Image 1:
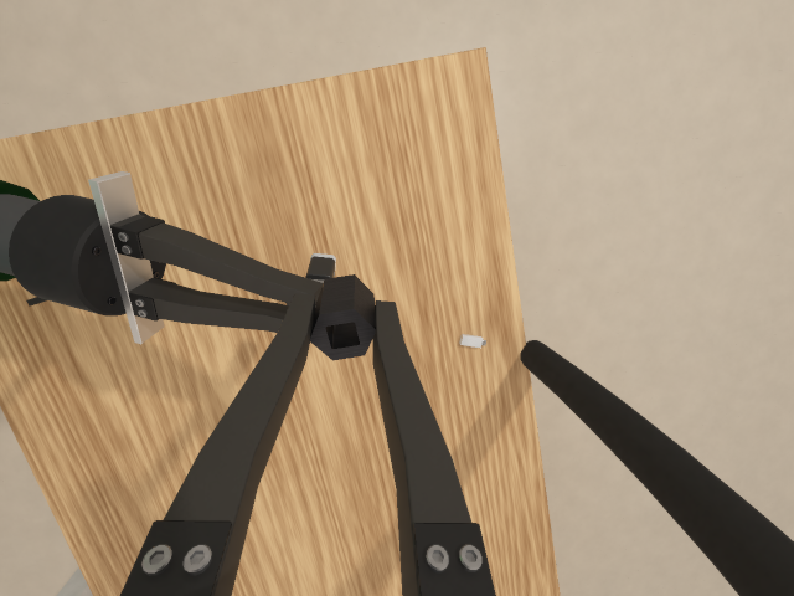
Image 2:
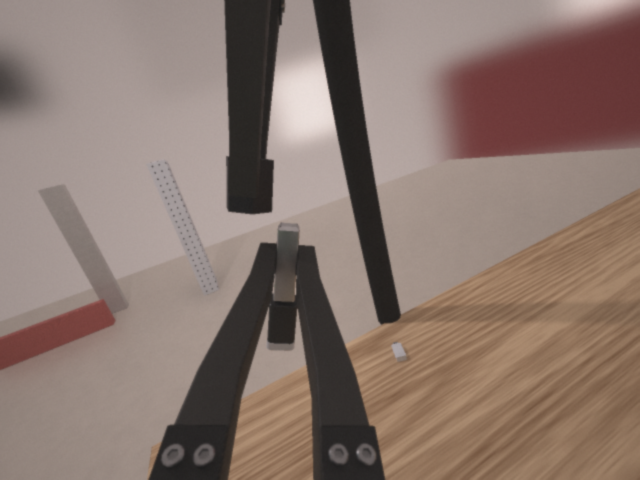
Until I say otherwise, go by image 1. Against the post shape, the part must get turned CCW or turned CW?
CW
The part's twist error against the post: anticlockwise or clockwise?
The twist error is anticlockwise.
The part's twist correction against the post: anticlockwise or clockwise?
The twist correction is clockwise.
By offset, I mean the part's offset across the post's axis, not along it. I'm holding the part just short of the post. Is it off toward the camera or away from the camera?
It's off toward the camera.
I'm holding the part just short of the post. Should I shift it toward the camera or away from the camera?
I should shift it away from the camera.
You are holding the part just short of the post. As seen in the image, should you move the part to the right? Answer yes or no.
No
